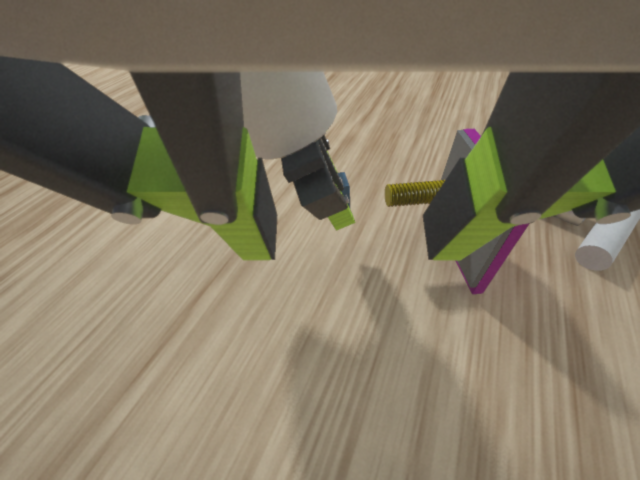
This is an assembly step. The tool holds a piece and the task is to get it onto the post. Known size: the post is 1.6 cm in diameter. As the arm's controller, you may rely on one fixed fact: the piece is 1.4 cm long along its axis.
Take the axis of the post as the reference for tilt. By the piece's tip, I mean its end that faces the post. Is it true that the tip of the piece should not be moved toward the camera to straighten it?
No
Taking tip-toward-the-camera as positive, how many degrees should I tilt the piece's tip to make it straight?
3.1 degrees
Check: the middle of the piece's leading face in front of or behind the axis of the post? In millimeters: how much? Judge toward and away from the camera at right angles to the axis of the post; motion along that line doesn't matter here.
Hard to tell from this view: somewhere between 0.0 mm and 11.0 mm behind. I'd look again from closer, or from another side.
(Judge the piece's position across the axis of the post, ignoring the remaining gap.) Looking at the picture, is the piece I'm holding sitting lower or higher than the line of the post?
higher
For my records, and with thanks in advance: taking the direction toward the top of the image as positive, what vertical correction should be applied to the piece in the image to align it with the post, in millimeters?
-3.1 mm
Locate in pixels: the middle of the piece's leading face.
(345, 194)
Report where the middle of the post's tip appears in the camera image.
(387, 195)
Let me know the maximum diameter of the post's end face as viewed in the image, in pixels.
22
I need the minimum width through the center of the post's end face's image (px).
6
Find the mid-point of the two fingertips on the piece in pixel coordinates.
(338, 202)
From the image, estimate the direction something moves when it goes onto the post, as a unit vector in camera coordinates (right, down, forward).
[0.99, -0.09, 0.07]
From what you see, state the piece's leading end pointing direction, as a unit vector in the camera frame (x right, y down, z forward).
[0.99, -0.11, 0.12]
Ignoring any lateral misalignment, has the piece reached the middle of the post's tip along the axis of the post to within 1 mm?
No
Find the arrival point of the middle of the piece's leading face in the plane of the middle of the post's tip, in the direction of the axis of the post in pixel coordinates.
(386, 191)
